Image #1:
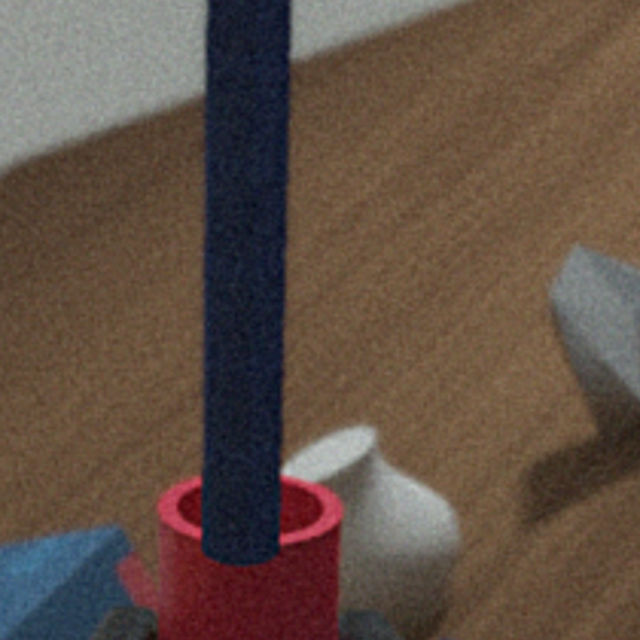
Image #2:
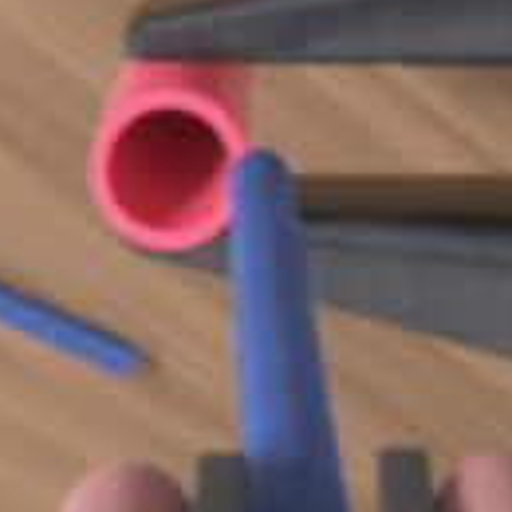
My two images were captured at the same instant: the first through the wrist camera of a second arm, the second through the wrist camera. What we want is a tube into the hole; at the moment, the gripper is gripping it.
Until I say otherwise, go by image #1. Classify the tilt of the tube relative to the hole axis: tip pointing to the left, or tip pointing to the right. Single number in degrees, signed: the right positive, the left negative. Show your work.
Tip at (240, 548)
30 mm back along its center line: (247, 98)
If it were straight, that would be at (249, 94)
The difference has a component of 1.9 px to the left
At about 16.63 px/mm, that's 1.9 / 16.63 = 0.1 mm
Its tail end leans asin(0.1 / 30) = 0° that way
Answer: 0
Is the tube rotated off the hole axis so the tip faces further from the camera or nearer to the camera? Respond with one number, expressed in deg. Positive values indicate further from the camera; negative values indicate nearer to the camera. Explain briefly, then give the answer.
Tip at (240, 548)
30 mm back along its center line: (247, 98)
If it were straight, that would be at (249, 94)
The difference has a component of 3.5 px nearer to the camera
At about 3.16 px/mm, that's 3.5 / 3.16 = 1.1 mm
Its tail end leans asin(1.1 / 30) = 2° that way, so its tip points further from the camera
Answer: 2
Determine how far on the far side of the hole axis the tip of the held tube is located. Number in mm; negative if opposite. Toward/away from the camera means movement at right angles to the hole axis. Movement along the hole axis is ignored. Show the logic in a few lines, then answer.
Image #1: tip at (240, 548), hole at (250, 506)
Image #2: tip at (258, 178), hole at (168, 169)
Let g be the gap along the axis, d the offset away from image #1's camera, and s the offset to the right in image #1
s ≈ -0.6 mm
In image #1 it looks -2.7 mm out along the axis: 0.92 g + 0.4 d = -2.7
In image #2 it looks 7.3 mm across the axis (right is positive): -0.98 d - 0.19 s = 7.3
Solving: g = 0.3 mm, d = -7.3 mm
Answer: -7.3
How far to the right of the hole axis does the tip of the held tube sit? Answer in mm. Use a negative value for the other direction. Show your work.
Tip at (240, 548), hole at (250, 506)
Gap along the axis ≈ 0.2 mm
Pushed straight in, it lands at (240, 551)
Its miss has a component of 8.8 px to the left
Scale that way ≈ 14.83 px/mm
Offset = 8.8 / 14.83 = 0.6 mm
Answer: -0.6
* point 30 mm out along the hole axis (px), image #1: (259, 76)
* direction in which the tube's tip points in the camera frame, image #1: [-0.02, 0.94, 0.35]
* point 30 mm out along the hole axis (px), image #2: (142, 294)
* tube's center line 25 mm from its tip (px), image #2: (270, 282)
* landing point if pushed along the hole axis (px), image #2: (258, 177)
